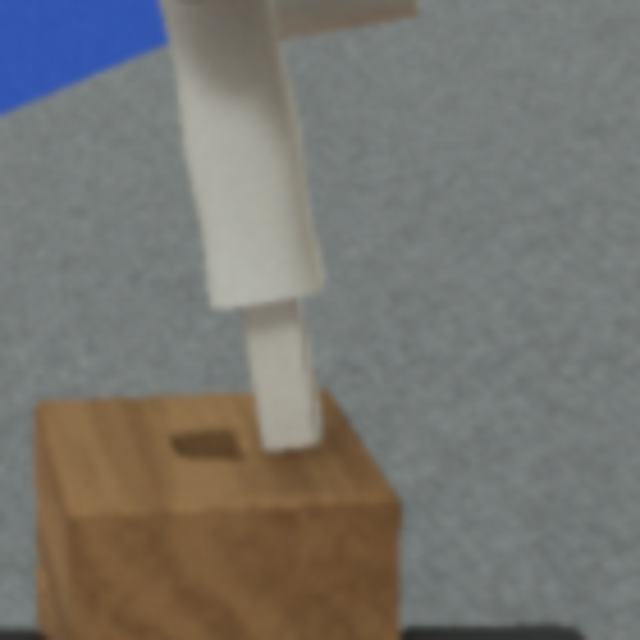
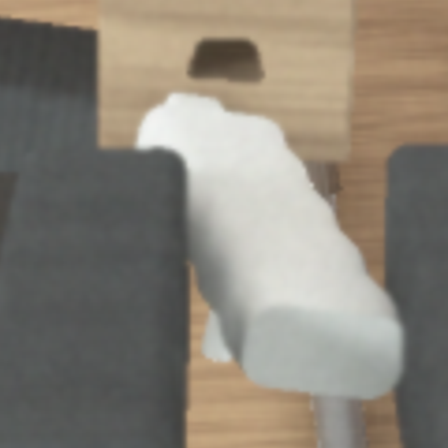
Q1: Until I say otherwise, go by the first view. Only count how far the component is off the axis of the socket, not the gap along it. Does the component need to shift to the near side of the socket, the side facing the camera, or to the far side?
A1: far
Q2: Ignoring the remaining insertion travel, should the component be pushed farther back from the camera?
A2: Yes.
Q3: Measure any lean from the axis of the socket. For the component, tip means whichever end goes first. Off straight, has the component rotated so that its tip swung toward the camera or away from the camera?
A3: Toward the camera
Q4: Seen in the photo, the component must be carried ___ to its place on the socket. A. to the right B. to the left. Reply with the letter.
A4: B
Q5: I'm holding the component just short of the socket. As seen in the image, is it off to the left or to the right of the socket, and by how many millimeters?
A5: To the right, 4.0 mm
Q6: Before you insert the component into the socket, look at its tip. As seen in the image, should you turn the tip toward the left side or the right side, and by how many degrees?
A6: The left side, 10 degrees
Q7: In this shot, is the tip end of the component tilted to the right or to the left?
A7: It's tilted to the right.
